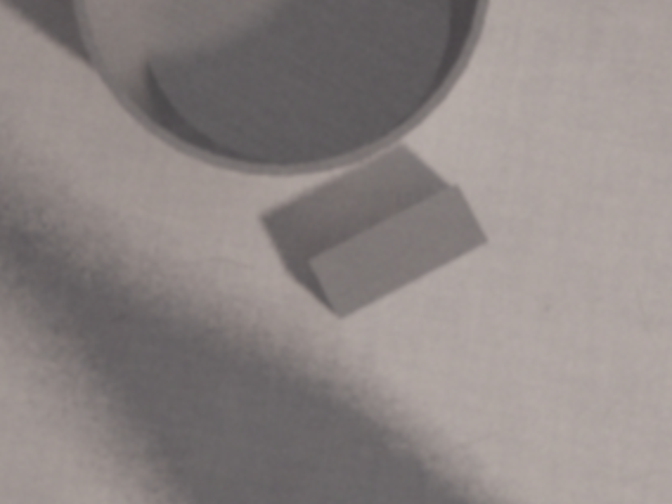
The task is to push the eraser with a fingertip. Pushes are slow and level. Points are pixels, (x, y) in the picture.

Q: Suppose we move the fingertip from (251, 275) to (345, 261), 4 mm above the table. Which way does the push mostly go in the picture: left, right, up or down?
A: right

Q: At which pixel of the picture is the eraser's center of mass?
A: (398, 253)

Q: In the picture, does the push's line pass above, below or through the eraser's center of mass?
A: Through it

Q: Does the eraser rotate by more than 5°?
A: No
